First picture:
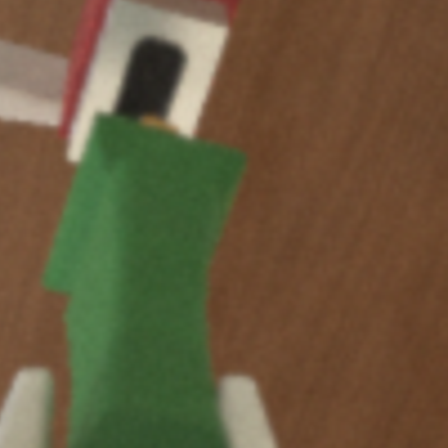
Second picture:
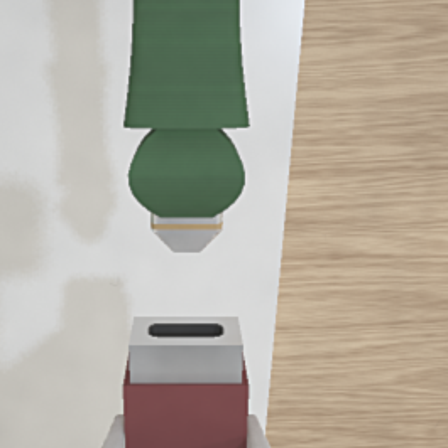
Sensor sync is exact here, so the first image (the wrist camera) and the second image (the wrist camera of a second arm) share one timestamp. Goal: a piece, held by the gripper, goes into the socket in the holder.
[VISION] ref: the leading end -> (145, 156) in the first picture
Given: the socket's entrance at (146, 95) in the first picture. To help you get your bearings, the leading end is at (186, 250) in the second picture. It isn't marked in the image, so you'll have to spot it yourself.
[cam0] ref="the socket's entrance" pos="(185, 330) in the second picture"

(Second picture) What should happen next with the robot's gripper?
It's lined up and straight, so push it straight in.
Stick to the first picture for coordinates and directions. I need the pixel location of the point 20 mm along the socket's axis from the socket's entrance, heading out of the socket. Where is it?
(143, 164)
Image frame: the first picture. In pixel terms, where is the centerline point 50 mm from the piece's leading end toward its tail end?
(136, 392)
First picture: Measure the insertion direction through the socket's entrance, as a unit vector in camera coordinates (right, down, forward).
[0.02, -0.42, 0.91]
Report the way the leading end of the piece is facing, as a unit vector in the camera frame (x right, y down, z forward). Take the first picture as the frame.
[0.02, -0.42, 0.91]
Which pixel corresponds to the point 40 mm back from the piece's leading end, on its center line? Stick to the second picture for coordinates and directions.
(186, 30)
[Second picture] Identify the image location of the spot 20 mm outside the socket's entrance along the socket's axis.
(185, 238)
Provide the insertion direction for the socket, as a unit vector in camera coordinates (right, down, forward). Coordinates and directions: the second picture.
[0.00, 0.91, 0.42]
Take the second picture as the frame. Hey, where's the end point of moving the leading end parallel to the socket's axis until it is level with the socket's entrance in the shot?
(186, 329)
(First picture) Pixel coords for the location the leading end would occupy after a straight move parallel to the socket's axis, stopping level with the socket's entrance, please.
(147, 97)
